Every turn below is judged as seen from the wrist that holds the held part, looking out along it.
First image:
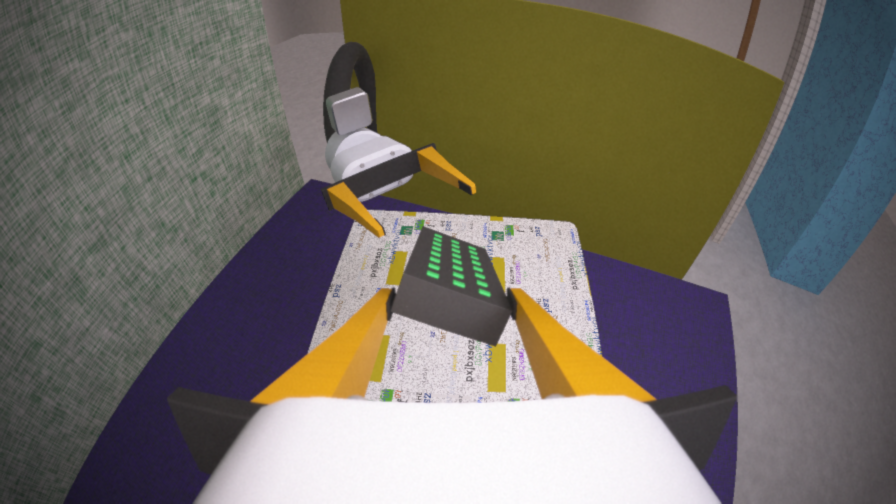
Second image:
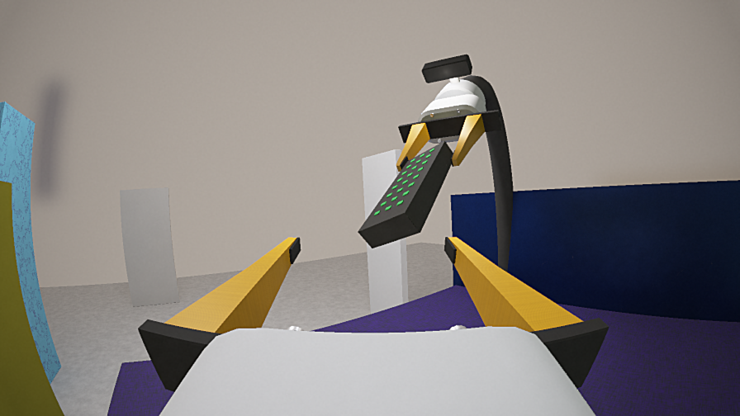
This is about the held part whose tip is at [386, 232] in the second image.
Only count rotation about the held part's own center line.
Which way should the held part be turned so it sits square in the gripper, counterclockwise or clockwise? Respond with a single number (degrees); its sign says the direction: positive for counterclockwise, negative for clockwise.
20.4
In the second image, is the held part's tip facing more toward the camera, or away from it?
toward
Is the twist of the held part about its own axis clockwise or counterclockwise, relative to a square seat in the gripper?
clockwise
